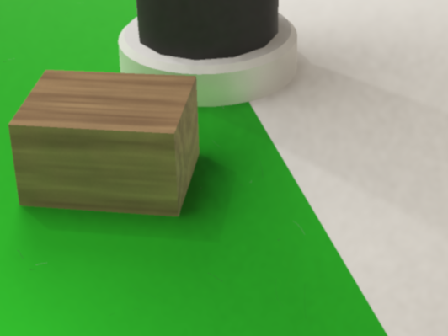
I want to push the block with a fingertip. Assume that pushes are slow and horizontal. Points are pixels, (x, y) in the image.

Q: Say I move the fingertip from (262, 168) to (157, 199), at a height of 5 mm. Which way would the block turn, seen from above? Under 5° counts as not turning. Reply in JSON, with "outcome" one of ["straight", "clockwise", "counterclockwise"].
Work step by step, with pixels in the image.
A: In the image, it goes mostly left.
The center of mass is at (109, 139). Projected to the push's height, it's at (111, 168).
The push's line passes below the center of mass.
Pushing left, below the center of mass, turns it clockwise.
Answer: {"outcome": "clockwise"}
